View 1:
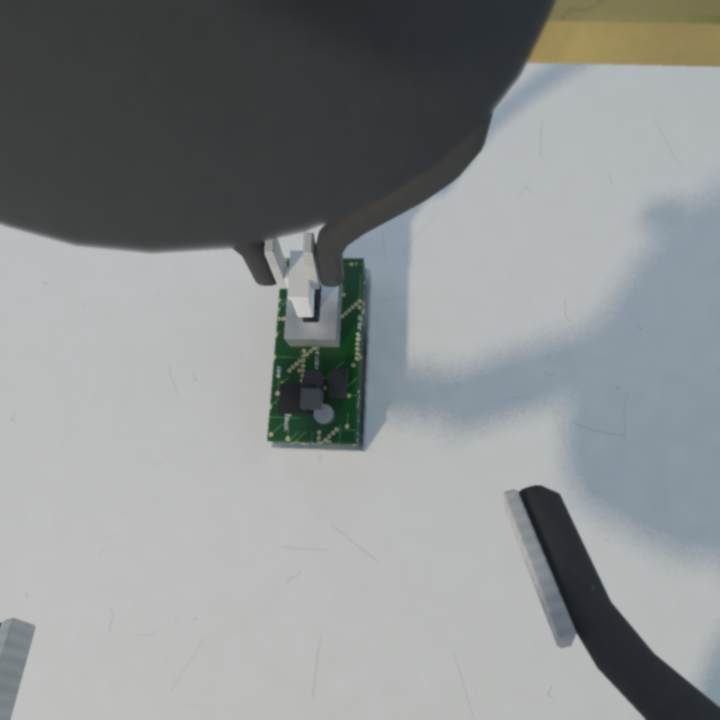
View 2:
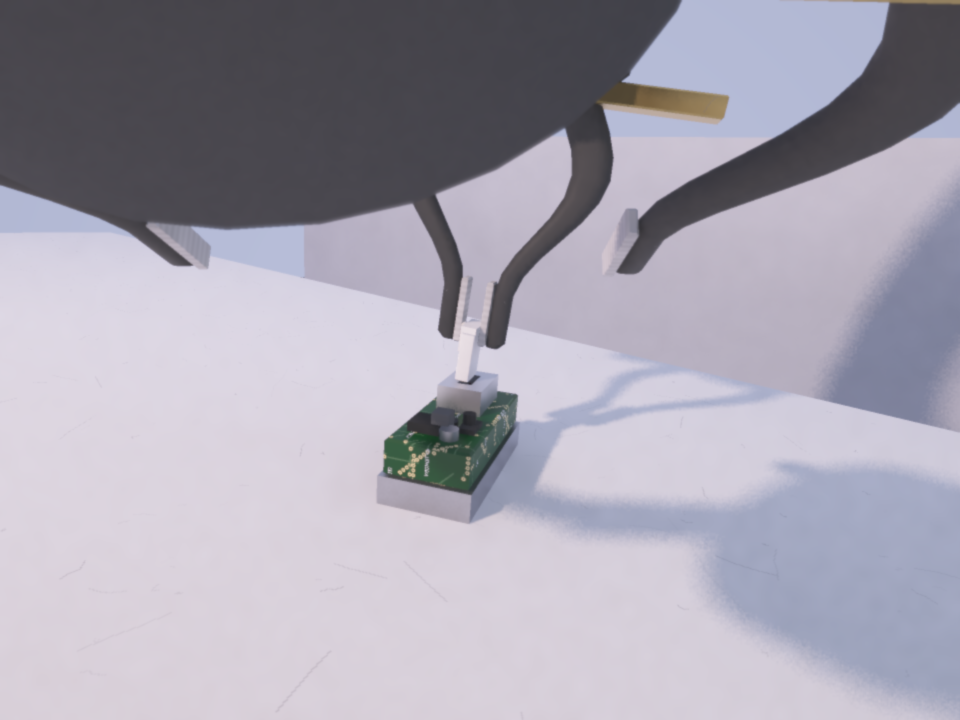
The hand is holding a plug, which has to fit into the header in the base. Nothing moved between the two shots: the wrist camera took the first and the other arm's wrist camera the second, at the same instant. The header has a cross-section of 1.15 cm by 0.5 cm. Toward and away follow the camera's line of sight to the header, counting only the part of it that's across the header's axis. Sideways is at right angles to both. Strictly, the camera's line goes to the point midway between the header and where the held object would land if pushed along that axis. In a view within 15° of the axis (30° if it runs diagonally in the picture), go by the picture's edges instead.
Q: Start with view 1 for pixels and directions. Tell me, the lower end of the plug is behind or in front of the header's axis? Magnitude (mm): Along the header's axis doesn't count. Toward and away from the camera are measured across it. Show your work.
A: View 1: bottom at [306, 299], header at [312, 303]
View 2: bottom at [465, 376], header at [469, 379]
Let g be the gap along the axis, d the offset away from view 1's camera, and s the offset to the right in view 1
s ≈ -0.9 mm
In view 1 it looks 1.8 mm out along the axis: 0.38 g + 0.92 d + 0.01 s = 1.8
In view 2 it looks 0.8 mm out along the axis: 0.95 g + 0.3 d + 0.07 s = 0.8
Solving: g = 0.3 mm, d = 1.8 mm
=> 1.8 mm behind
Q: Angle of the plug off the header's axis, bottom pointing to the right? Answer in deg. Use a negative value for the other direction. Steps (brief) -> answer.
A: Bottom at [306, 299]
10 mm back along its center line: [302, 286]
If it were straight, that would be at [299, 285]
The difference has a component of 2.9 px to the right
At about 3.74 px/mm, that's 2.9 / 3.74 = 0.8 mm
Its rear end leans asin(0.8 / 10) = 5° that way, so its bottom points to the left
=> -5
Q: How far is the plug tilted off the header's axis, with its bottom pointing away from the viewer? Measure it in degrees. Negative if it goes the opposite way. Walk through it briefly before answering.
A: If it were straight, the plug would be seen about 23° from end-on
It's seen about 21° from end-on
Its rear end leans 23 - 21 = 2° toward the viewer, so its bottom points away from the viewer
=> 2
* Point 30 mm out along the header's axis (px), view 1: [288, 258]
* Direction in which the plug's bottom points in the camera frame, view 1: [-0.01, 0.22, 0.98]
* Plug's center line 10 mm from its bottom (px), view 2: [470, 348]
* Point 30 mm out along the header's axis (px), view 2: [475, 290]
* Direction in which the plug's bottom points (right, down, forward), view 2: [-0.16, 0.94, 0.30]
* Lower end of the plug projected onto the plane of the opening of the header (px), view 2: [465, 377]
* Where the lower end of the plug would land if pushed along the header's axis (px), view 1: [306, 299]
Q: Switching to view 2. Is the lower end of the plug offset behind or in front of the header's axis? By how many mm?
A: 1.6 mm behind
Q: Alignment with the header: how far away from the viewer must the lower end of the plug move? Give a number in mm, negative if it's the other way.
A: -1.6
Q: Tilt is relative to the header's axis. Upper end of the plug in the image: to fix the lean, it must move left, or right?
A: left
